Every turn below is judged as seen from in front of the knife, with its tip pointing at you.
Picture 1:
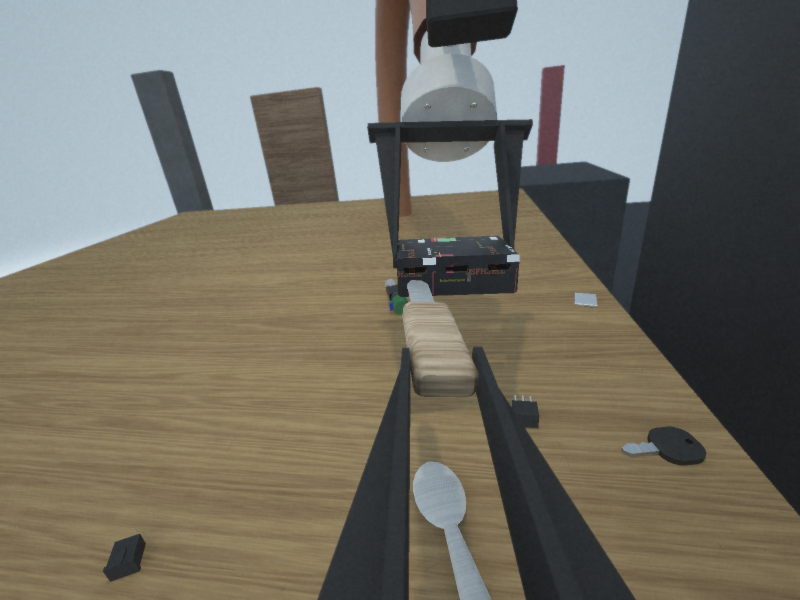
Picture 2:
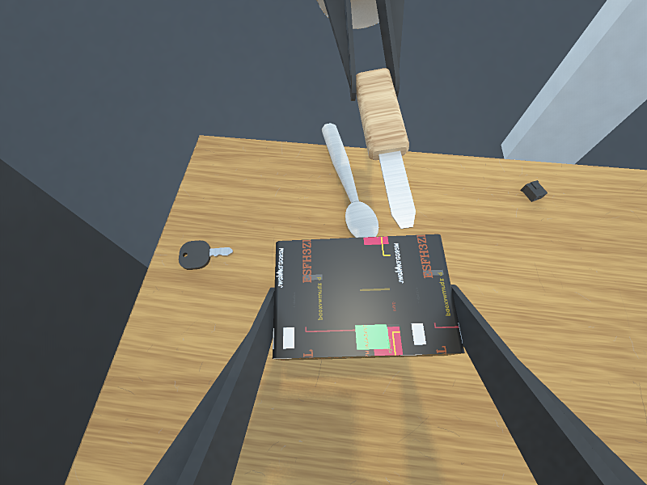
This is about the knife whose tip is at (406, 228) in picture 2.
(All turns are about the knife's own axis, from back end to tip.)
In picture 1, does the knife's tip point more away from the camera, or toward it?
Away
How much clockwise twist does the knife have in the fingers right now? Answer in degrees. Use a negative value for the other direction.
-5
